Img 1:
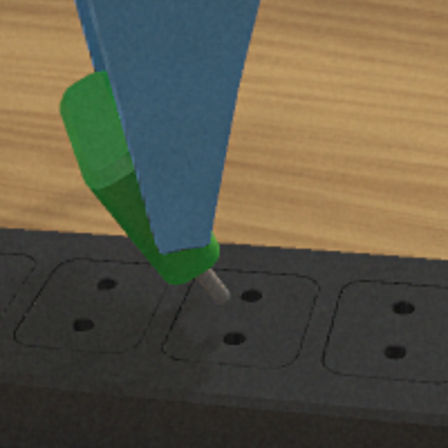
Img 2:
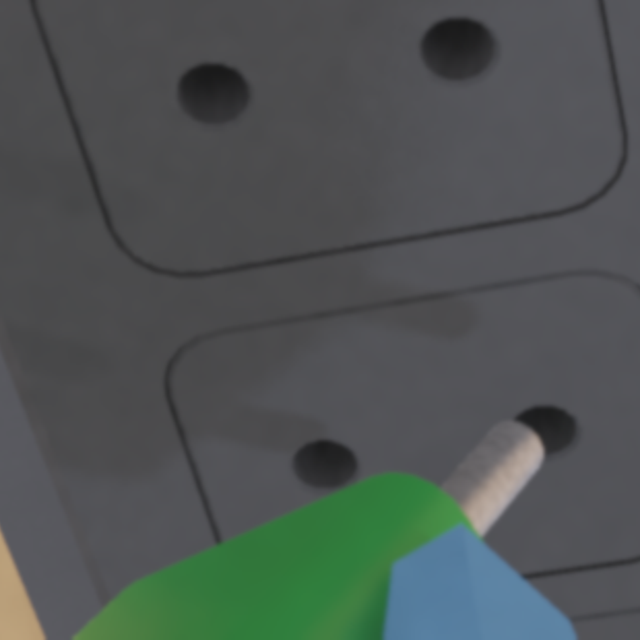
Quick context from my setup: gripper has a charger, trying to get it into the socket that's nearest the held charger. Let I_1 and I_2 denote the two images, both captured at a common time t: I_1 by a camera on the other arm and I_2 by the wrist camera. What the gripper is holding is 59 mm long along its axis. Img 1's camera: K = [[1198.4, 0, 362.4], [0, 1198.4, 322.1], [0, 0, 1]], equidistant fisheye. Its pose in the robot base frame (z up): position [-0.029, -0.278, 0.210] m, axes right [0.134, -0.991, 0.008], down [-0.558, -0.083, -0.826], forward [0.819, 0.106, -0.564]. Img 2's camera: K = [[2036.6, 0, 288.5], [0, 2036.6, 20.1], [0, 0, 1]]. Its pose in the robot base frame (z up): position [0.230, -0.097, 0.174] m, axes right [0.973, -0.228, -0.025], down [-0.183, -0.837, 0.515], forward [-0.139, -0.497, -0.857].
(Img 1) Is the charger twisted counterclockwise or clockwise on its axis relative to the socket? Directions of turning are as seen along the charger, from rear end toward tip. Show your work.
Across its tip, its midline runs from x=203, y=275 to x=217, y=266
Matched to the socket, that would run from x=202, y=272 to x=218, y=270
So it's rolled about 28° counterclockwise
Answer: counterclockwise
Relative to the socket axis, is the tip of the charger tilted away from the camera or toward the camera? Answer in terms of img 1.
away
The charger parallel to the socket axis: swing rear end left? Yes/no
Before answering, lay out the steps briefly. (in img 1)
Tip at x=210, y=271
50 mm back along its center line: x=115, y=145
If it were straight, that would be at x=198, y=81
The difference has a component of 83.8 px left
At about 4.55 px/mm, that's 83.8 / 4.55 = 18.4 mm
Its rear end leans asin(18.4 / 50) = 22° that way, so its tip points right
Answer: no
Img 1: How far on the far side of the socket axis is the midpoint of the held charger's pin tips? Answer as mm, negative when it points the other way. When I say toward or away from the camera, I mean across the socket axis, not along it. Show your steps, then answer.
Img 1: tip at x=210, y=271, socket at x=242, y=315
Img 2: tip at x=427, y=483, socket at x=433, y=450
Let g be the gap along the axis, d the offset away from img 1's camera, and s the offset to the right in img 1
s ≈ -7.3 mm
In img 1 it looks 11.3 mm out along the axis: 0.83 g + 0.56 d + 0.01 s = 11.3
In img 2 it looks -0.6 mm across the axis (right is positive): 0.91 d + 0.41 s = -0.6
Solving: g = 11.9 mm, d = 2.6 mm
Answer: 2.6
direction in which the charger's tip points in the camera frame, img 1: [0.31, 0.50, 0.80]
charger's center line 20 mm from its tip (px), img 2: x=303, y=621
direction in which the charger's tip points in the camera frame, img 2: [0.49, -0.30, 0.82]
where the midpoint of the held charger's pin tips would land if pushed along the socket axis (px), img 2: x=422, y=381
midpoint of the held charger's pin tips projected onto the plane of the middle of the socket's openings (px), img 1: x=213, y=311
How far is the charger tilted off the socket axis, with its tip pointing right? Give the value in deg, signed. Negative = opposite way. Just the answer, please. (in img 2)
27
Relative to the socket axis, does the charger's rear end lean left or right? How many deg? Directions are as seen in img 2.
left, 27°
